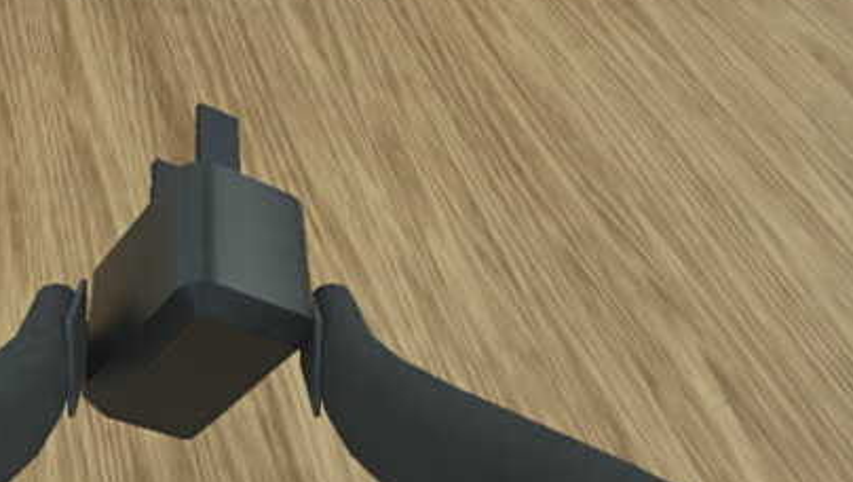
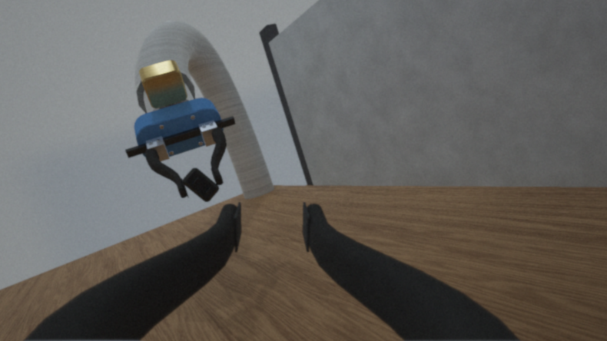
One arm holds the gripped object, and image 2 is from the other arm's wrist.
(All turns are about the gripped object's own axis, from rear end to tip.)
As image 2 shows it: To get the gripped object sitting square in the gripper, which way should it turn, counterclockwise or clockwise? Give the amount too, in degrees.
Clockwise, 31°
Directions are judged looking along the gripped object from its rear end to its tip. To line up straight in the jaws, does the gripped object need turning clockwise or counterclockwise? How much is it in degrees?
Counterclockwise, 31°
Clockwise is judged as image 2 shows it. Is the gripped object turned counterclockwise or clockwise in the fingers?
Counterclockwise
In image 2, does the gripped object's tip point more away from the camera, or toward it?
Toward
